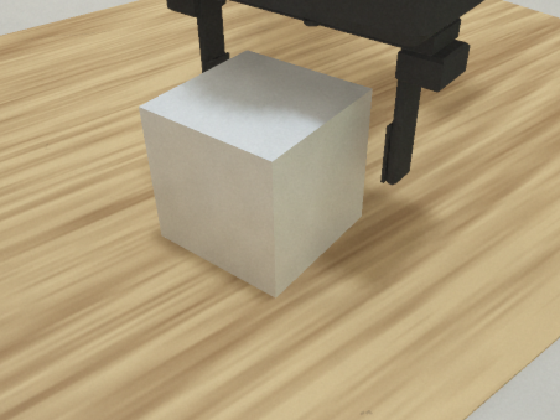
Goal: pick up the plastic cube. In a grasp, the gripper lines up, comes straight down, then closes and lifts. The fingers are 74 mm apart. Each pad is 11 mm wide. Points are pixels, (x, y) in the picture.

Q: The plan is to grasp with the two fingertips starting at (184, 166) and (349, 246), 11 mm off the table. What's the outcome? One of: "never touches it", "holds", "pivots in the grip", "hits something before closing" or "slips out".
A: holds
